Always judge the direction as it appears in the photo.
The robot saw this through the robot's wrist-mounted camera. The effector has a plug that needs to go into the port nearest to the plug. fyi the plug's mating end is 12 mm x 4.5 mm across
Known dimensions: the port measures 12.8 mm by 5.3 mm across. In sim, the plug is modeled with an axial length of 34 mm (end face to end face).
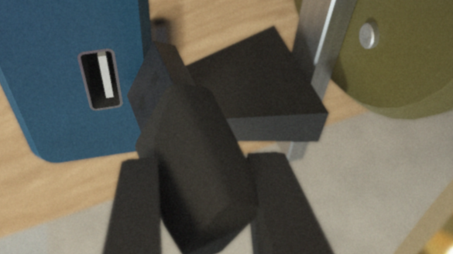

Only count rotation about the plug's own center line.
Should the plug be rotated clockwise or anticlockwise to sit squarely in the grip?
anticlockwise

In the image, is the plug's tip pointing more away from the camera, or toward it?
away

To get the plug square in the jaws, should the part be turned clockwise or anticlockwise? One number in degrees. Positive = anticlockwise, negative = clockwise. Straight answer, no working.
29
